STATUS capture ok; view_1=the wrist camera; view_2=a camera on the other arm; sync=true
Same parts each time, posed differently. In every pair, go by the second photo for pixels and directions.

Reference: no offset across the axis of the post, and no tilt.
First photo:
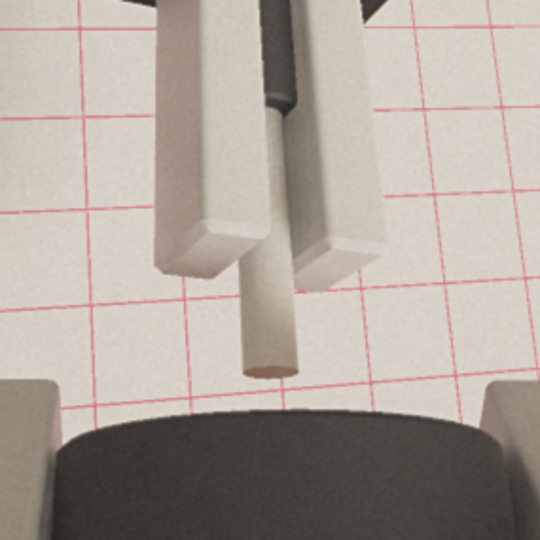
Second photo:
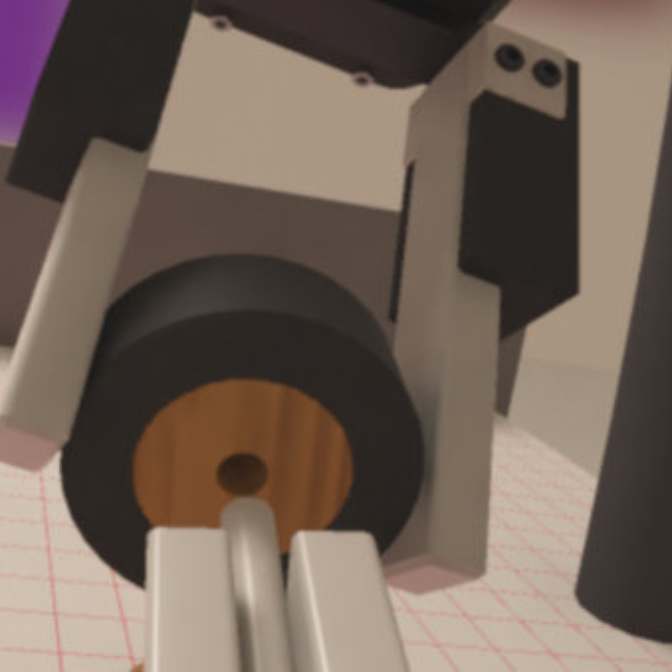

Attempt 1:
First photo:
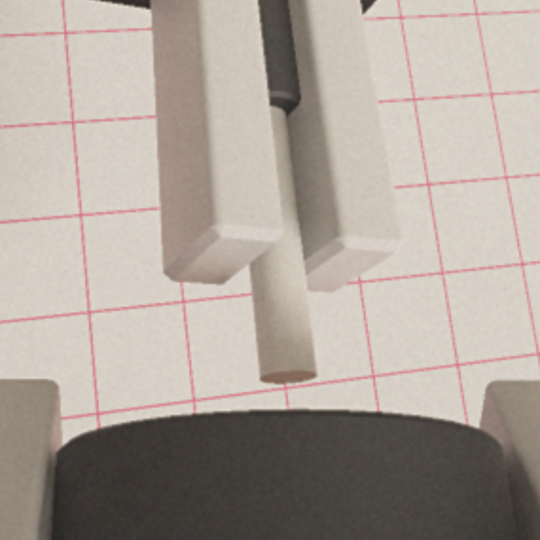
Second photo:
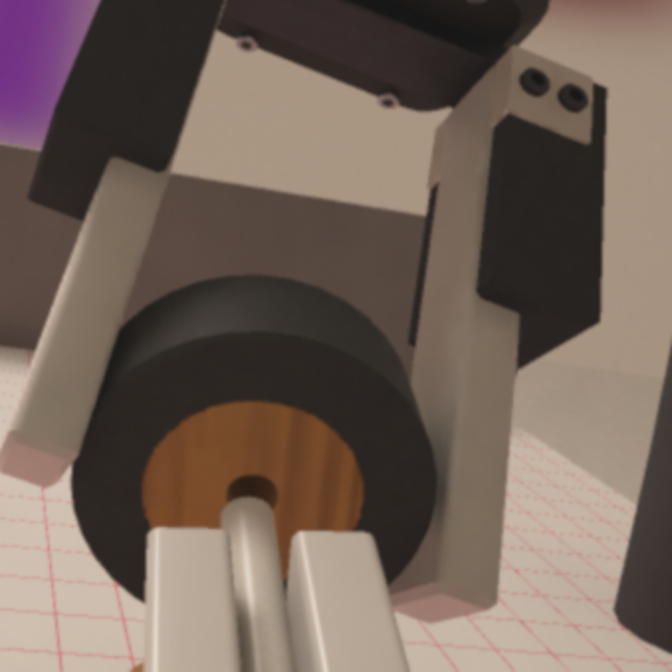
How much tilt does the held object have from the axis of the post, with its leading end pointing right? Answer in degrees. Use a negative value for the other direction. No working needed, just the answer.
-2
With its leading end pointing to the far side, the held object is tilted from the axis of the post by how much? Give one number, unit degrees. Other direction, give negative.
-1
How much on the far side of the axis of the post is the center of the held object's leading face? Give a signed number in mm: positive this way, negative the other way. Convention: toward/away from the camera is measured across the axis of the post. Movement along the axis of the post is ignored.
3.1
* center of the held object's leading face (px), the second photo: (252, 496)
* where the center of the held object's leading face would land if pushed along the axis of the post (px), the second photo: (256, 535)

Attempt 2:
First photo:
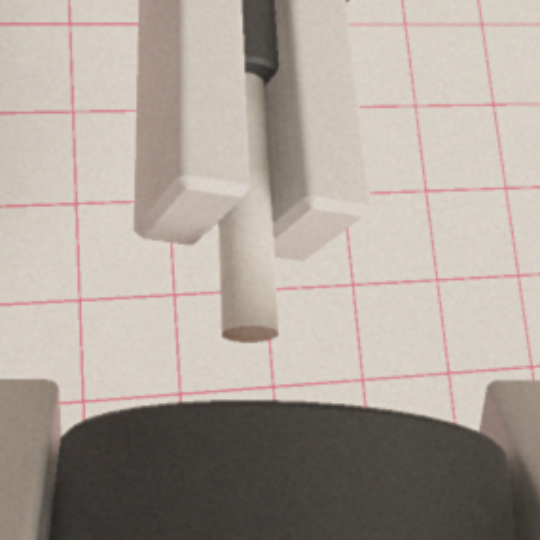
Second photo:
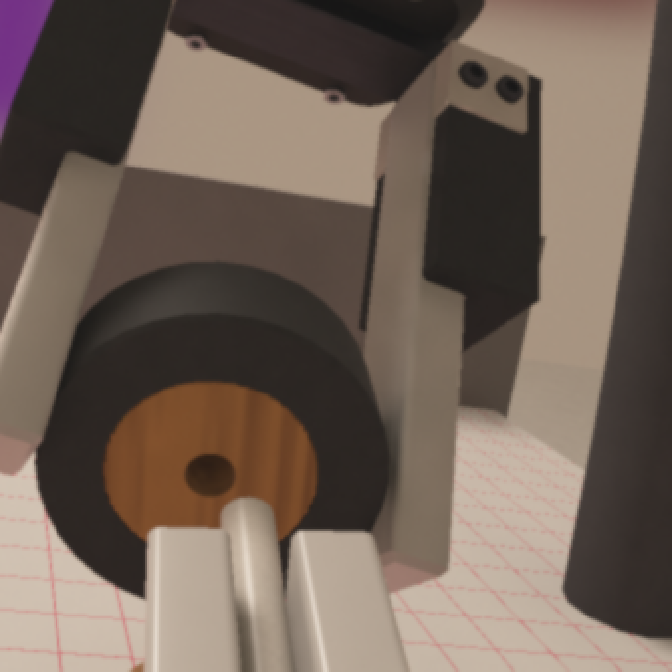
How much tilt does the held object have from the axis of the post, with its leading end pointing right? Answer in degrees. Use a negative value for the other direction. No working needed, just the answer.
-2
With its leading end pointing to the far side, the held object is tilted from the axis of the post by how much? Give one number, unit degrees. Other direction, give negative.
-2
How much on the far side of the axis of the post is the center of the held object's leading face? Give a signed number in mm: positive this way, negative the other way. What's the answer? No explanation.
2.5
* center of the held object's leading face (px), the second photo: (210, 475)
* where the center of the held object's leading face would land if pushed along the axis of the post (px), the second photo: (213, 535)

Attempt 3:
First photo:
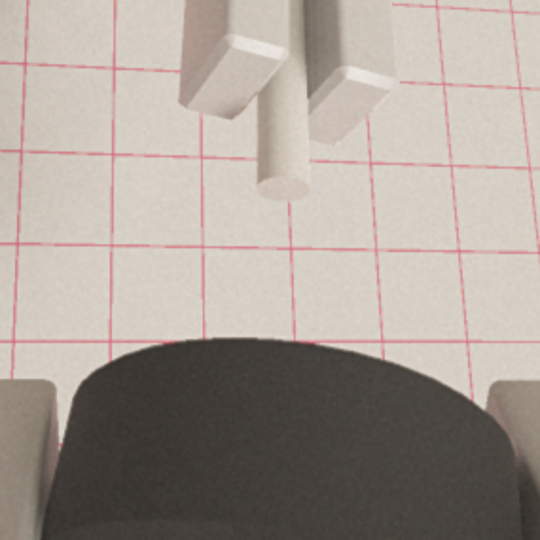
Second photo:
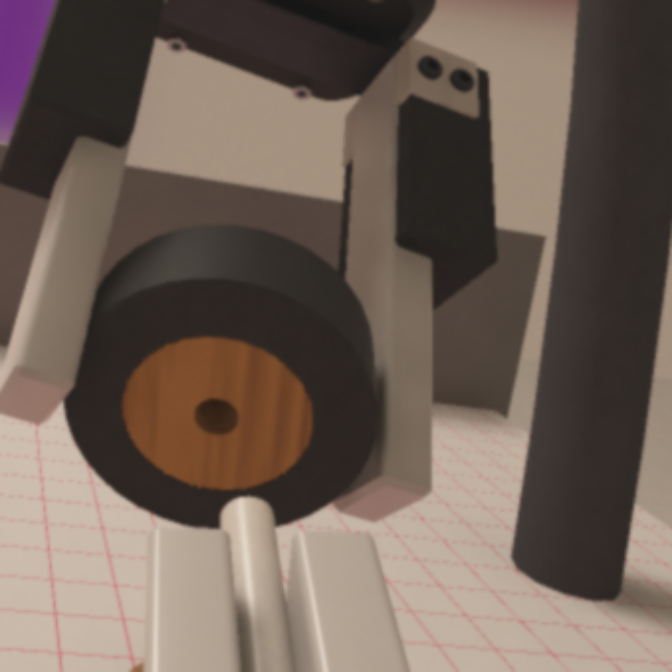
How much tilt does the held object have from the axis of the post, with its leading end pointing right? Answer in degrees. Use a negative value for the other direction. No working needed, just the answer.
-9
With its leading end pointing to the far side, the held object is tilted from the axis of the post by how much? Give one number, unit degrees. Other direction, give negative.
4
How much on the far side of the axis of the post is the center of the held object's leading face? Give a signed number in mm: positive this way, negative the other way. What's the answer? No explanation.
4.9
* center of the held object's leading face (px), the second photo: (216, 416)
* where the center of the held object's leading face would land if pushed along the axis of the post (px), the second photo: (226, 549)

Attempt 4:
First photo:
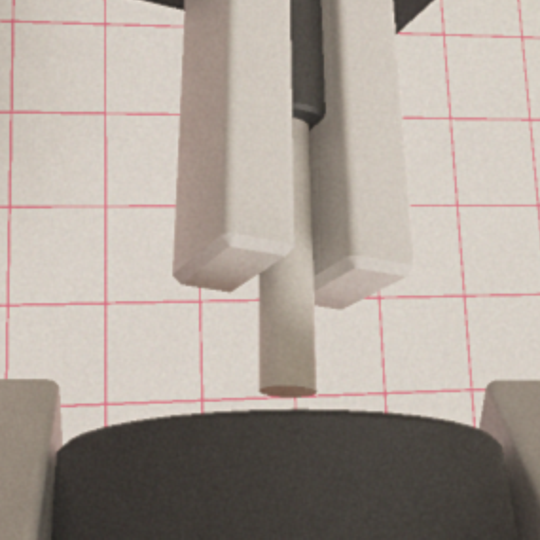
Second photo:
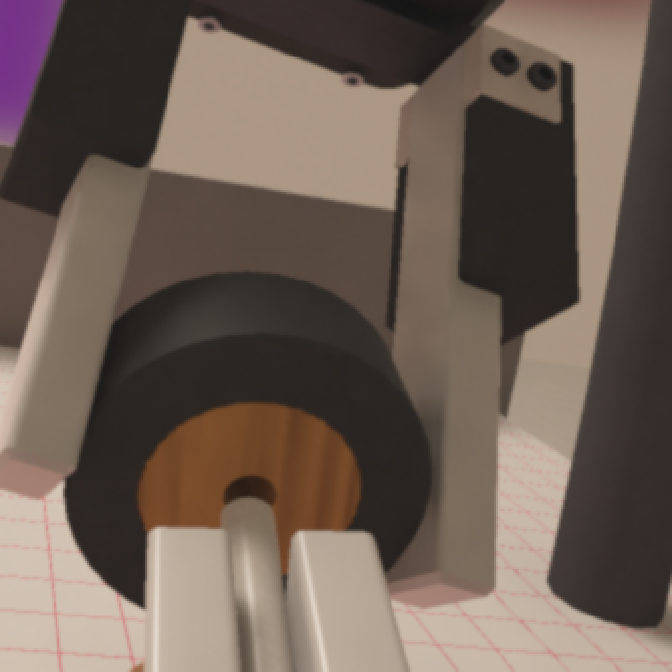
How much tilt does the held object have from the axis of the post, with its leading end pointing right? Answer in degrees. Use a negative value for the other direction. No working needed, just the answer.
2
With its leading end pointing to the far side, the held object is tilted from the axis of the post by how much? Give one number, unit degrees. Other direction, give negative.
2
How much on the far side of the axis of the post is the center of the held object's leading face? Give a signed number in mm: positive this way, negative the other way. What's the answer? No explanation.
2.0
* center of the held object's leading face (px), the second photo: (249, 496)
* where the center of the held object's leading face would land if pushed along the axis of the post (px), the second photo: (253, 529)
